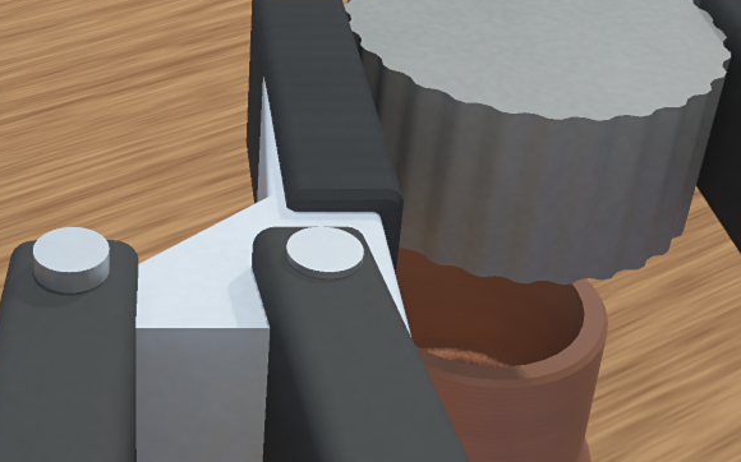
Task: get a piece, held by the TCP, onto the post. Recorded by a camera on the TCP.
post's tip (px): [475, 296]
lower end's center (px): [504, 173]
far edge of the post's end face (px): [486, 227]
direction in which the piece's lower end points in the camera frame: [-0.01, 0.86, 0.51]
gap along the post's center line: 16.9 mm
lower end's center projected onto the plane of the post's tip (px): [481, 320]
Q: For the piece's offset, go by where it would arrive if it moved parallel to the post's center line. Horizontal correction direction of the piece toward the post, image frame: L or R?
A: L
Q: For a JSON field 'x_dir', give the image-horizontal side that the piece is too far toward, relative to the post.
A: right
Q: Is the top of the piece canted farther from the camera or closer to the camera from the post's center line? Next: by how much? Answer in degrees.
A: 1° closer
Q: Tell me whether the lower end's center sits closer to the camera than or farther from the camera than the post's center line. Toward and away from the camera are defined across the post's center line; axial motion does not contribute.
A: closer
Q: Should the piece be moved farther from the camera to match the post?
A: Yes
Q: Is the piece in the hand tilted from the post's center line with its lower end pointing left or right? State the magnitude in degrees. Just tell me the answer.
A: 1° left
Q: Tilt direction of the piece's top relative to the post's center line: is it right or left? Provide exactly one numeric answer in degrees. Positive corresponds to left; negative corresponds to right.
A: -1
